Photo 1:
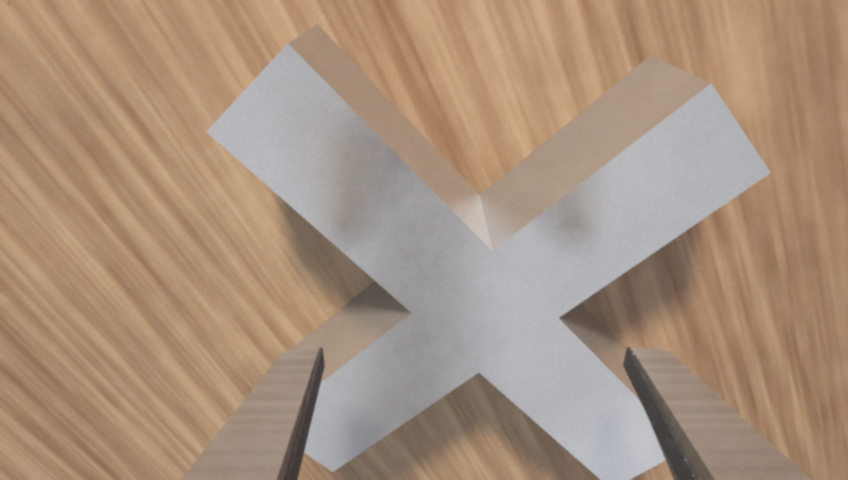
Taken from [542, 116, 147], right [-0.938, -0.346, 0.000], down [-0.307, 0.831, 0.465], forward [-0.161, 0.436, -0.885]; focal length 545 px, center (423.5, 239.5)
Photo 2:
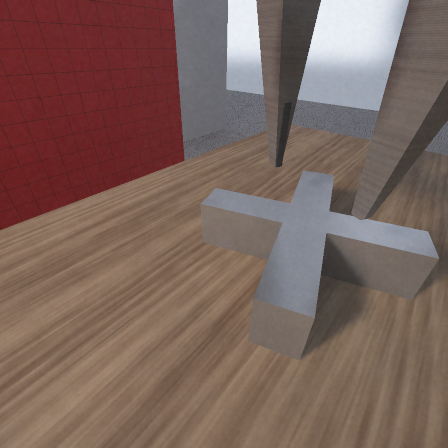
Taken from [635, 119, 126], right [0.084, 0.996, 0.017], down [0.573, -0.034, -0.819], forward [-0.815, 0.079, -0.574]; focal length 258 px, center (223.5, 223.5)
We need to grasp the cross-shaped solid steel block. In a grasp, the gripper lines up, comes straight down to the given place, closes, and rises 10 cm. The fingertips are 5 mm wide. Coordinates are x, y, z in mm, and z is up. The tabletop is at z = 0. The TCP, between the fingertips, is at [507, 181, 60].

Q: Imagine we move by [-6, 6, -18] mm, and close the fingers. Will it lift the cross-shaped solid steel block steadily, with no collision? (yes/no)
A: no

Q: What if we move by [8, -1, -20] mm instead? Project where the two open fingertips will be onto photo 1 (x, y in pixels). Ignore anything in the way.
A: [304, 286] and [566, 286]
